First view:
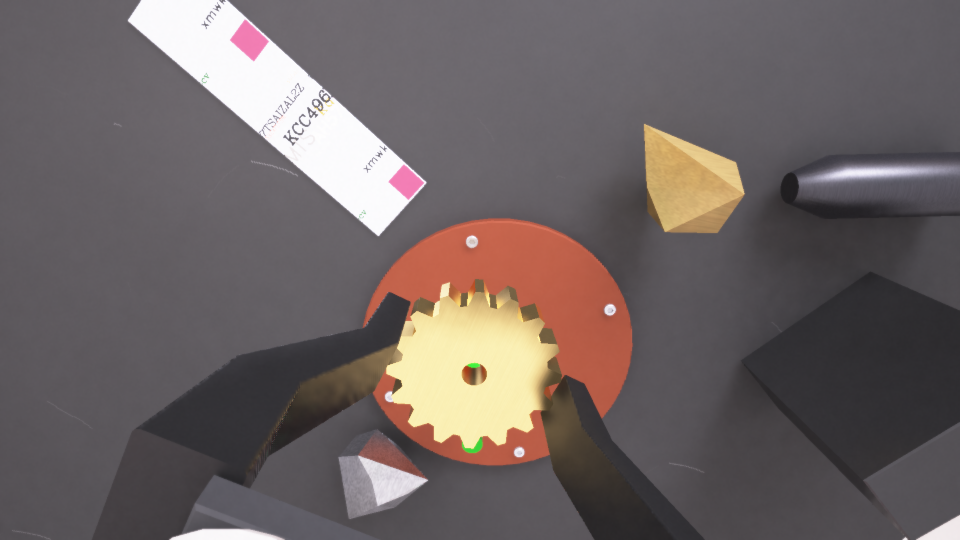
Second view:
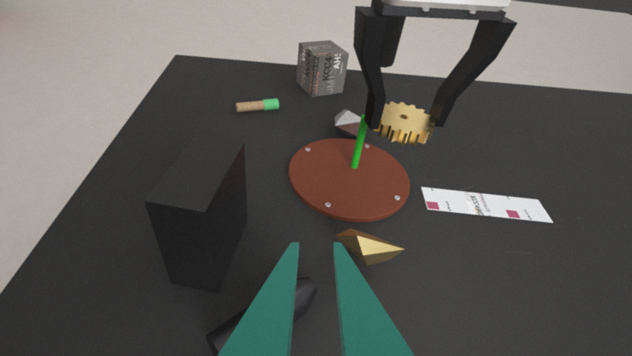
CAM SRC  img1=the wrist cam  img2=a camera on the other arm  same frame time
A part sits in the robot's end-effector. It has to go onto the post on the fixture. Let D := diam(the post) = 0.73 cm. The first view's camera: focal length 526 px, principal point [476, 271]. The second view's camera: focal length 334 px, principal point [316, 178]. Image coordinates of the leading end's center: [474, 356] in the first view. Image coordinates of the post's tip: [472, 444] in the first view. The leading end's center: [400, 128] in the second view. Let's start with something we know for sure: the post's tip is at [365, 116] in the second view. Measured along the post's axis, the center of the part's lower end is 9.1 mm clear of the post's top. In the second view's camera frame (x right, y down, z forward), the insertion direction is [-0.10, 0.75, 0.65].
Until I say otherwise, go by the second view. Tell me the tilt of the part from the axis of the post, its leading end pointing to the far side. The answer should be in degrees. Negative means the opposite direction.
0
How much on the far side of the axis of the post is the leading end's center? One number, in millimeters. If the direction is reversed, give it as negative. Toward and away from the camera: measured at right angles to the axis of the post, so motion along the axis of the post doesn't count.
-22.0
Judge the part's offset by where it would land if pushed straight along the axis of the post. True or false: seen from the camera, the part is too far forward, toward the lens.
True
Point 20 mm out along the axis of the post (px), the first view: [472, 484]
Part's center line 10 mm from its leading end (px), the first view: [474, 372]
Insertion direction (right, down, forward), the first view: [-0.01, -0.31, 0.95]
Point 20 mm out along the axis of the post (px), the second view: [369, 96]
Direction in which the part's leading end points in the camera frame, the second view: [-0.10, 0.75, 0.65]
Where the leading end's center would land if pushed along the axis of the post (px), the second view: [397, 136]
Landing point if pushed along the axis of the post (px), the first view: [474, 343]
